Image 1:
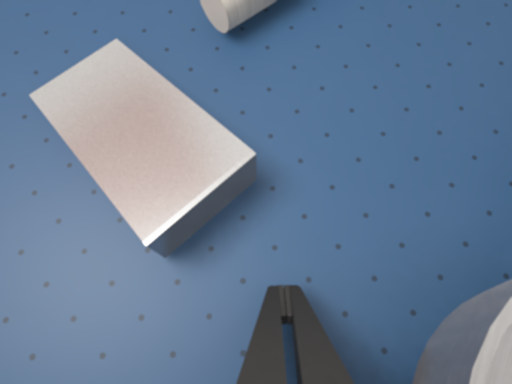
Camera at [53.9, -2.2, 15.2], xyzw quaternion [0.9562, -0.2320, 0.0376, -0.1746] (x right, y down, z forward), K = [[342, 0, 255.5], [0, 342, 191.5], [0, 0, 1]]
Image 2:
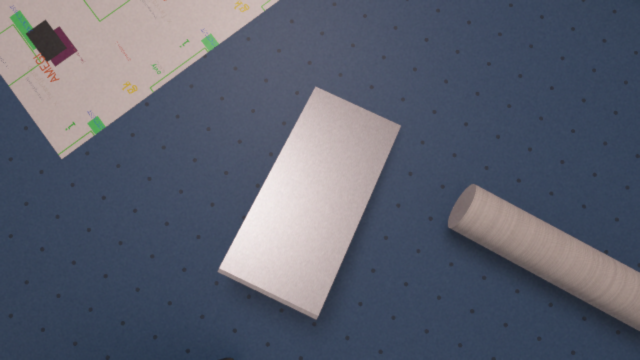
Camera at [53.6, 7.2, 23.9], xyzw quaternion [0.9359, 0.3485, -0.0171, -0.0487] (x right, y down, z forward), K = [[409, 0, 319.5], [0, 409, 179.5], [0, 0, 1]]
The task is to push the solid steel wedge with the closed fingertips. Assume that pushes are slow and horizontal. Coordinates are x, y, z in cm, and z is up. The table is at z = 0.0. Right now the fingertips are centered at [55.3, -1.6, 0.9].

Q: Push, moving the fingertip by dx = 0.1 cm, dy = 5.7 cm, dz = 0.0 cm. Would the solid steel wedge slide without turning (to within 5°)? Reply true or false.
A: false
